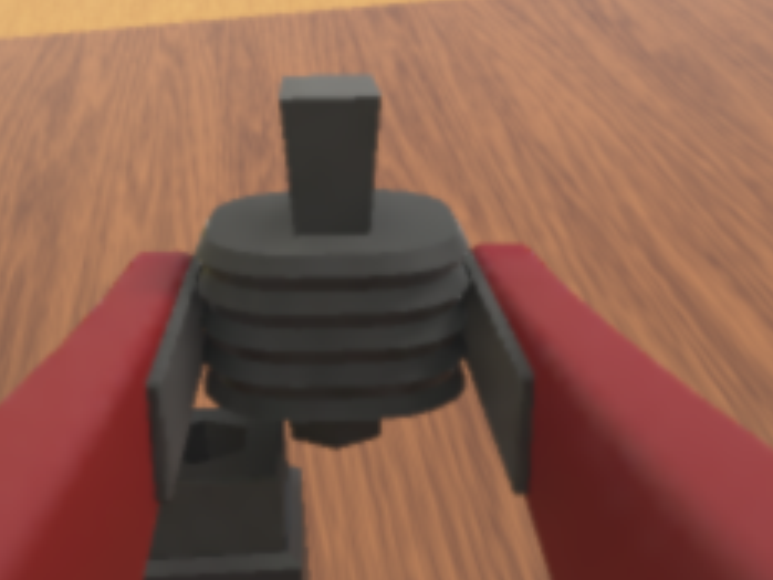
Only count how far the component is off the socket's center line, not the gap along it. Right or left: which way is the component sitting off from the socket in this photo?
right

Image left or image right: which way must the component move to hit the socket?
Image left

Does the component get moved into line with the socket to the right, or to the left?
left

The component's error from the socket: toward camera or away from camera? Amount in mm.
Toward camera, 2.0 mm.

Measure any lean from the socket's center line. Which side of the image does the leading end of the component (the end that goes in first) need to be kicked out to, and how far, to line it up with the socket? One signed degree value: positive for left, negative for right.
-2.2°
